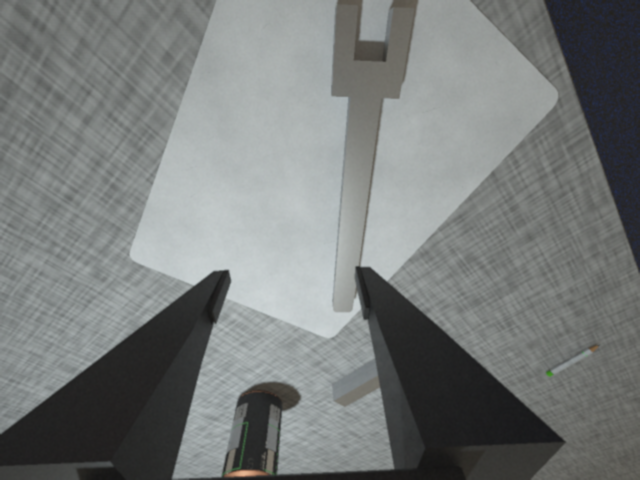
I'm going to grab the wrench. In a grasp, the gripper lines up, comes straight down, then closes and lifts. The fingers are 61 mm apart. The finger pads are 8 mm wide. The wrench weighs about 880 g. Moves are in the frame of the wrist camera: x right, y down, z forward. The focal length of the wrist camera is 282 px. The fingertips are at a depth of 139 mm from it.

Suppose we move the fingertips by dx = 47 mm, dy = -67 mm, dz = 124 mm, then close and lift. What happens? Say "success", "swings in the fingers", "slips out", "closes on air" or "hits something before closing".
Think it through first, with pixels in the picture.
Open fingertips: (323, 186) and (388, 184)
Their height above the table: 9 mm
Way in: clear.
The fingers overlap it by 6 mm from their tips.
Width at the pads: 23 mm
Once gripped, the pads press on it head-on.
Weight: about 880 g
Center of mass: (354, 186), 2 mm horizontally from the middle of where it's gripped
The pads can hold that.
Answer: success
